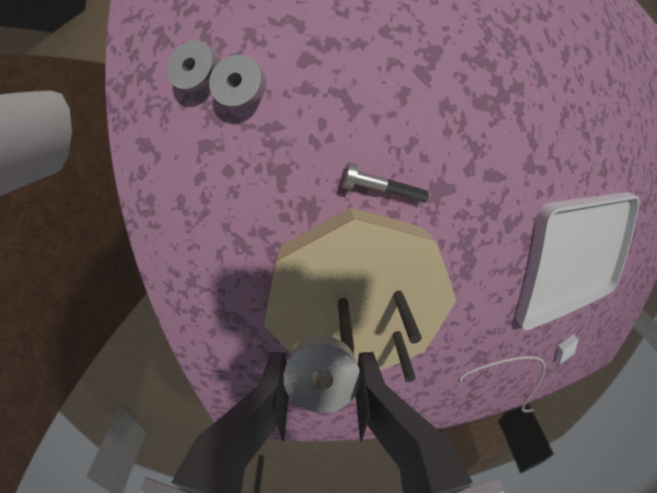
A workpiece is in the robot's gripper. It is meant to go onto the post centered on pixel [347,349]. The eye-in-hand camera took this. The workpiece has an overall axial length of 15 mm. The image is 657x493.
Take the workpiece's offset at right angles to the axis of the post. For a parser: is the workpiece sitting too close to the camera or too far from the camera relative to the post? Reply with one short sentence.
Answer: It is too close to the camera.

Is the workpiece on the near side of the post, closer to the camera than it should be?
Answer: Yes

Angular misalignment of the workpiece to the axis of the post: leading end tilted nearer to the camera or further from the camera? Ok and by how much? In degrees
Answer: Further, 32°

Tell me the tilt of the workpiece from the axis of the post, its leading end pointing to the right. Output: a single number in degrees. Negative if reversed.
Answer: -1

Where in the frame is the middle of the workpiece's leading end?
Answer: (322, 367)

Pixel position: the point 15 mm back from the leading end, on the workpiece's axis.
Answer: (321, 379)

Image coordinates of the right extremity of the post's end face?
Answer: (354, 348)

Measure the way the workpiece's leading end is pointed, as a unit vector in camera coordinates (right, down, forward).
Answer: [0.01, 0.13, 0.99]

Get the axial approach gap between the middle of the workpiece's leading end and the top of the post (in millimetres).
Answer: 18.9 mm

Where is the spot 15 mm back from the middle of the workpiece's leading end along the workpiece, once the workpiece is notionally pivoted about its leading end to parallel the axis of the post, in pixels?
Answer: (322, 396)

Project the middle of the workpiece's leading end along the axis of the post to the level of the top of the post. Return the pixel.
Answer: (322, 337)

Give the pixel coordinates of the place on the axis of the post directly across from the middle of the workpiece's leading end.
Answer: (350, 379)

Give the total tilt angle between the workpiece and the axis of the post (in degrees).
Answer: 32°
